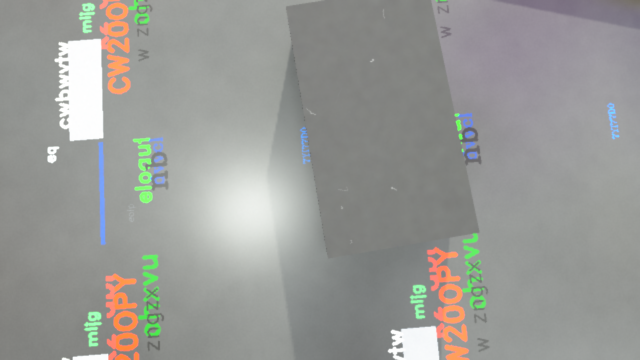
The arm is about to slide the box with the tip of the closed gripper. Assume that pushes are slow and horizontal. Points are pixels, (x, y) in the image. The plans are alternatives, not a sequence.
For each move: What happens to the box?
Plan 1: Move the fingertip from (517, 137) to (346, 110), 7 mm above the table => It slides, and turns counterclockwise by about 35° (seen from above).
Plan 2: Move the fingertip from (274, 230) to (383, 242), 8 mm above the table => It slides, and turns counterclockwise by about 30° (seen from above).
